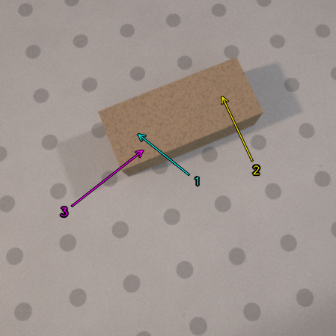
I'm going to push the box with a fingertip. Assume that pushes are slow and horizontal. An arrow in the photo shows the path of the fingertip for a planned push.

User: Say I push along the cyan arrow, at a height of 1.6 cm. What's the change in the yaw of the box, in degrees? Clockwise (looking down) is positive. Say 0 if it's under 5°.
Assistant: 32
